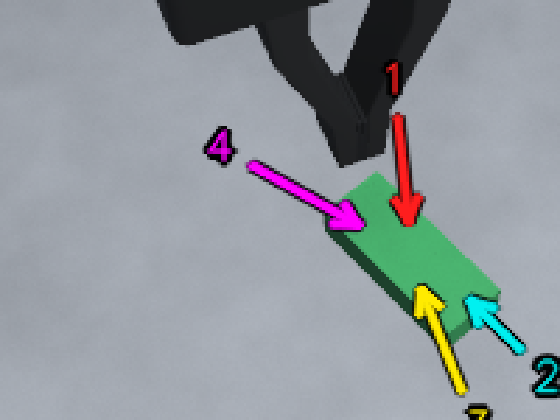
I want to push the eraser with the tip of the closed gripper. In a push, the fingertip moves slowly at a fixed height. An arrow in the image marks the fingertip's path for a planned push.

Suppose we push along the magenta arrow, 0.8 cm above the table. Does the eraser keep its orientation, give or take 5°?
Yes.

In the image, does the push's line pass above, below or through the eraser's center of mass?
Through it

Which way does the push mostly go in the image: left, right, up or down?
right

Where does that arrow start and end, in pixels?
From (252, 165) to (358, 225)
